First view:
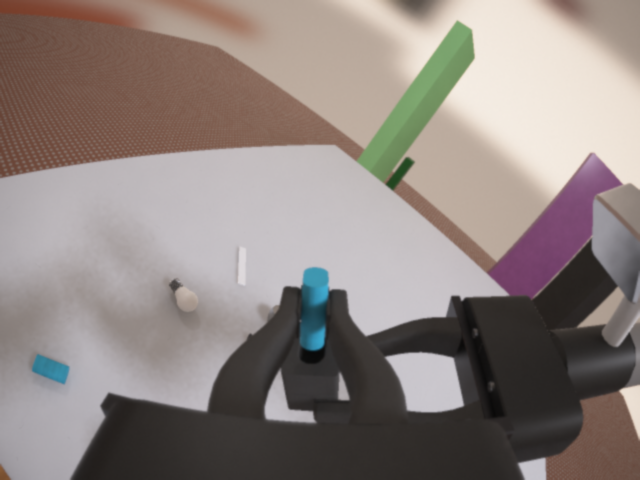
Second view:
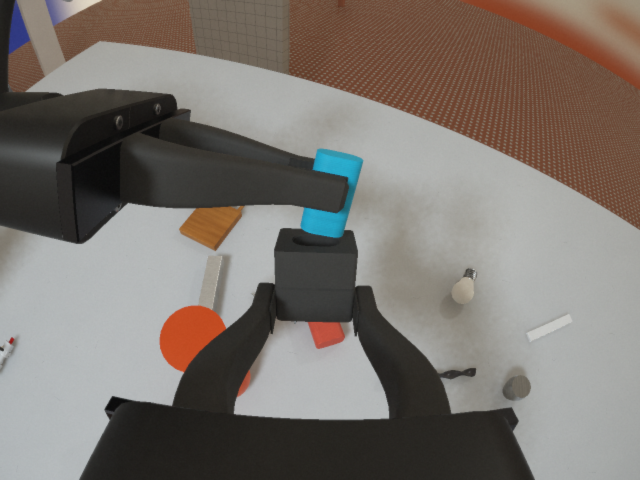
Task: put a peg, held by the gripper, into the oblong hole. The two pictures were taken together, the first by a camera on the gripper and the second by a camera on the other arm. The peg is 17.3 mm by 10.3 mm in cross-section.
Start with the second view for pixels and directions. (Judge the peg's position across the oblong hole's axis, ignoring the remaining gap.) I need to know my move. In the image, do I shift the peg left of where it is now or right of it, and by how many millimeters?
Left of it, 2 mm

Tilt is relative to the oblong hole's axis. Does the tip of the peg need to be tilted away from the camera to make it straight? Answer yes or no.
no

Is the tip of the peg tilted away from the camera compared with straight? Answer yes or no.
yes

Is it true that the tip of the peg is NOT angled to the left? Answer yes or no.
no

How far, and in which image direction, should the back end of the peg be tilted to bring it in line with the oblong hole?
10.8° to the left

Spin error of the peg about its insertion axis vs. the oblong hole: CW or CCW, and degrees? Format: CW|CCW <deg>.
CCW 3.5

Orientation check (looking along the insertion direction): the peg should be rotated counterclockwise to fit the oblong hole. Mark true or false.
False
